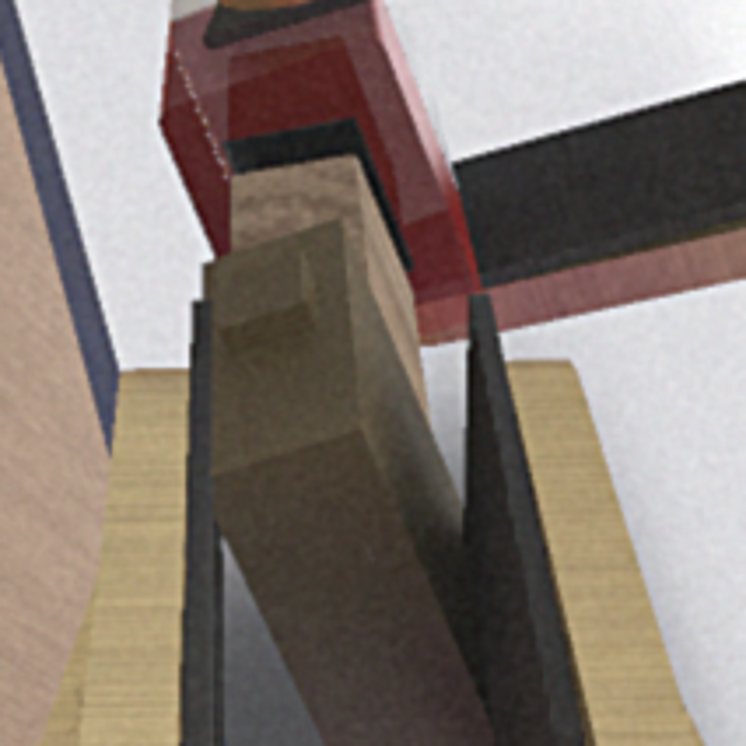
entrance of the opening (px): (323, 215)
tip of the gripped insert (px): (325, 238)
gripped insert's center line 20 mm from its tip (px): (337, 390)
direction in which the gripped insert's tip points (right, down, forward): [0.01, -0.42, 0.91]
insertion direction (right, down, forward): [0.02, -0.32, 0.95]
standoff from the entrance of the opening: 4.1 mm
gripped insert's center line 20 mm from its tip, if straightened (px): (336, 364)
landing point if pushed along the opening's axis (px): (323, 216)

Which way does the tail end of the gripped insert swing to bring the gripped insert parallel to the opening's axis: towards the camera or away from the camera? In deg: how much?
6 deg towards

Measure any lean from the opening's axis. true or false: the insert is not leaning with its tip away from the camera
true

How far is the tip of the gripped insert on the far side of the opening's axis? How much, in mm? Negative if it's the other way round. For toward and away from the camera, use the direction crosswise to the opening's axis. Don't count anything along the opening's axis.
+0.1

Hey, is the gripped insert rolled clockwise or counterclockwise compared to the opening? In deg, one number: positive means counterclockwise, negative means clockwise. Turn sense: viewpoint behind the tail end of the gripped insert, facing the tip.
0

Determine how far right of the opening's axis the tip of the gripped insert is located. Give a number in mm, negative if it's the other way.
0.0
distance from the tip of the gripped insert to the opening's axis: 0.1 mm
